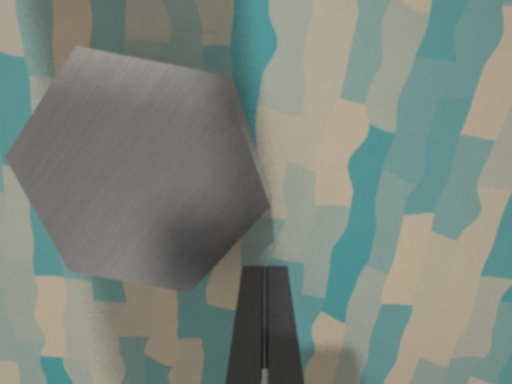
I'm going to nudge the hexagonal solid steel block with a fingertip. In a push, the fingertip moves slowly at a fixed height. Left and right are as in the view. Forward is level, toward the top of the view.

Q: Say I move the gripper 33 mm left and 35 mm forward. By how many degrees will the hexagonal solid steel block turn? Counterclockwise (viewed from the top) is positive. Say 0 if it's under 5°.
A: 0

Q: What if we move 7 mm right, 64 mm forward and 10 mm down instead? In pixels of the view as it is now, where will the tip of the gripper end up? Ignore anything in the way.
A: (289, 93)

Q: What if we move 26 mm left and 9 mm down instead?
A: (194, 273)
